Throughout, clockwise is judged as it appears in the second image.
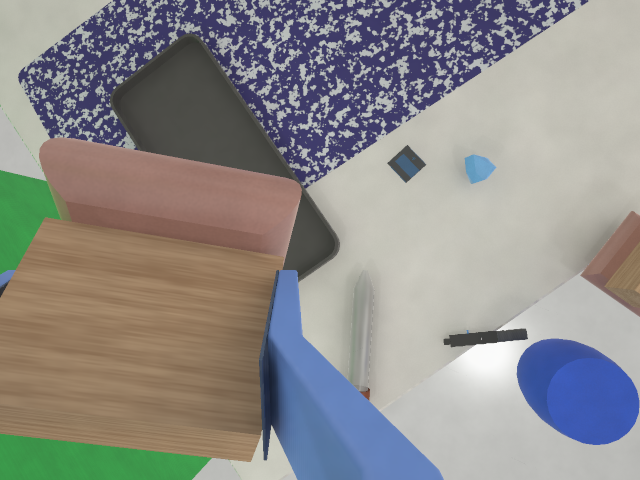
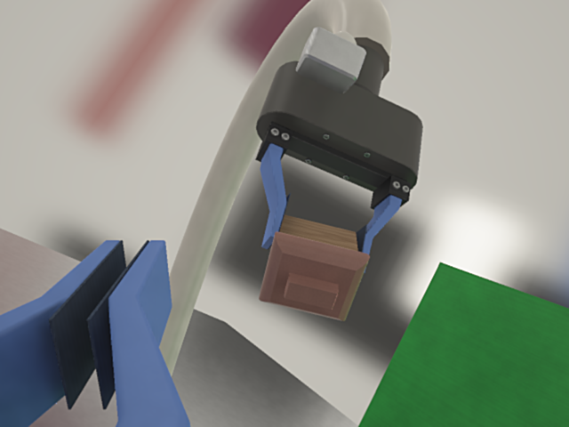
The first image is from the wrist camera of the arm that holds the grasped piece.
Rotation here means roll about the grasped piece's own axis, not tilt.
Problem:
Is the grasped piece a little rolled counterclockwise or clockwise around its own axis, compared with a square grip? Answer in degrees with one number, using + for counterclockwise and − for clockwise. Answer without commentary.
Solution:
11
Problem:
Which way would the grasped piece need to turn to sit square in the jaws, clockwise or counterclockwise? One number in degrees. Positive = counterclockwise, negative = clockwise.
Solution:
-11
